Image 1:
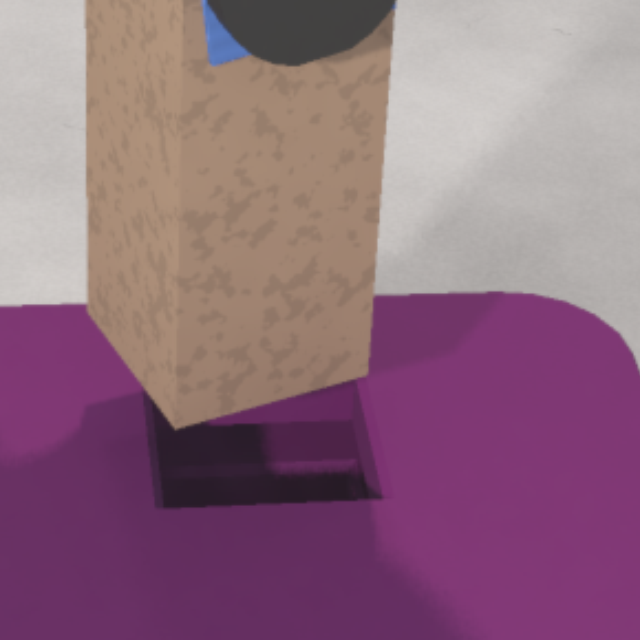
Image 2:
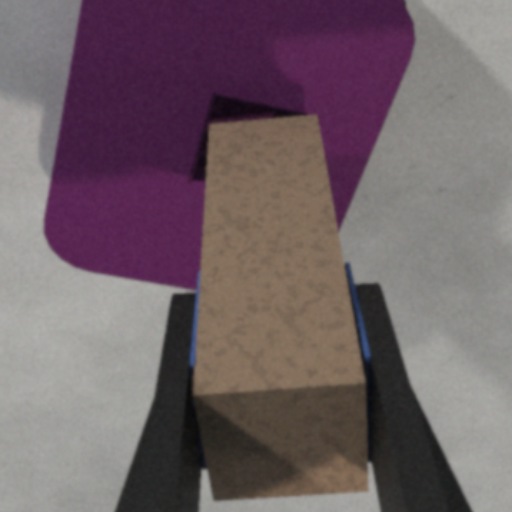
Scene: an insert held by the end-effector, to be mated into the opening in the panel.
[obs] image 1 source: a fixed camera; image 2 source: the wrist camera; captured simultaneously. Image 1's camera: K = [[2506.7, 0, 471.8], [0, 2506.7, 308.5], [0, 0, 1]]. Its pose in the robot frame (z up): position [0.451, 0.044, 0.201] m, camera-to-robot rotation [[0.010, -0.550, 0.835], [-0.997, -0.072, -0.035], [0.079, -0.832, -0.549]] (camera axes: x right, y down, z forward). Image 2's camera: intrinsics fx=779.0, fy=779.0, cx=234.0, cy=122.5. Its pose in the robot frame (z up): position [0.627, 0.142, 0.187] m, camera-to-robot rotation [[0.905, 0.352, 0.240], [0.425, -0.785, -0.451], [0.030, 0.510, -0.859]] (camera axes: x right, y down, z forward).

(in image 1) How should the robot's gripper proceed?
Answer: Twist the insert 21 degrees clockwise, as seen from its tail end. Shift the insert 4 mm to the right and 1 mm nearer to the camera. Then guide it straight in.

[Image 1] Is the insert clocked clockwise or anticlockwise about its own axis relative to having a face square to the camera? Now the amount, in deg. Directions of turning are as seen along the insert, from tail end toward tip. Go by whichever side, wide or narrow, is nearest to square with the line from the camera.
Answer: 27 degrees anticlockwise

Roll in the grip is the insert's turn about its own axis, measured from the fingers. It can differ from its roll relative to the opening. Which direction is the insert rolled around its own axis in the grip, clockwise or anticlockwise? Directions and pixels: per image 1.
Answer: anticlockwise
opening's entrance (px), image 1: [263, 432]
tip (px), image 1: [226, 343]
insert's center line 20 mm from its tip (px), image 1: [231, 190]
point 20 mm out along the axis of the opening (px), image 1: [270, 282]
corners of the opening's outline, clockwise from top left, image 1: [149, 374], [355, 367], [384, 493], [164, 503]
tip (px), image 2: [267, 164]
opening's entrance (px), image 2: [252, 151]
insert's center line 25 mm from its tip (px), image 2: [272, 235]
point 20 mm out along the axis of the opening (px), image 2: [257, 202]
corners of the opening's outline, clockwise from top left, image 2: [215, 97], [316, 119], [287, 201], [191, 182]
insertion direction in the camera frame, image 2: [-0.03, -0.51, 0.86]
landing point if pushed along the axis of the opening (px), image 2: [264, 137]
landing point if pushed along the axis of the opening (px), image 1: [223, 425]

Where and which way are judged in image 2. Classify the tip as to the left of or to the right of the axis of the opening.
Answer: right

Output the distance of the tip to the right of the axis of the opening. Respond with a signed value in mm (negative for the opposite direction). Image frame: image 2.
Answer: +3
